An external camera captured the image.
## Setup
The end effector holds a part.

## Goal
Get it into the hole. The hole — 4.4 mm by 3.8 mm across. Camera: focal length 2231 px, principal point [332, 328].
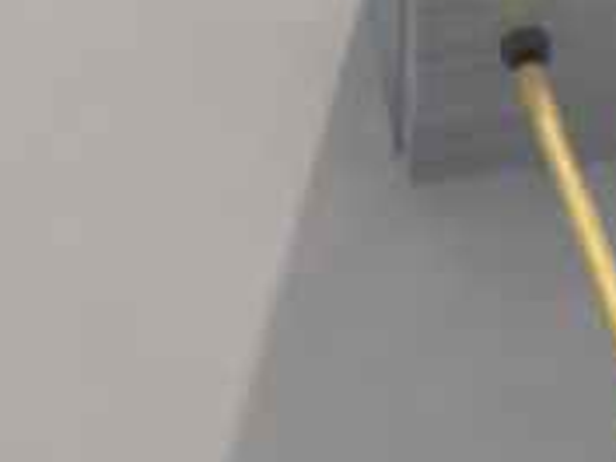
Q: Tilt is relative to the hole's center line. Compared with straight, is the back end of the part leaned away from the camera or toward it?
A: Away from the camera
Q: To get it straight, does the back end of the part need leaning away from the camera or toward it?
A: Toward the camera
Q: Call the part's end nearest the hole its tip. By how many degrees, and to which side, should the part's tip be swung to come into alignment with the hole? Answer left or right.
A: 6 degrees, right
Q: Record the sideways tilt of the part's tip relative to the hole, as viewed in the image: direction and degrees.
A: Left, 6°
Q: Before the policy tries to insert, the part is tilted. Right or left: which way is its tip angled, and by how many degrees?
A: Left, 6 degrees
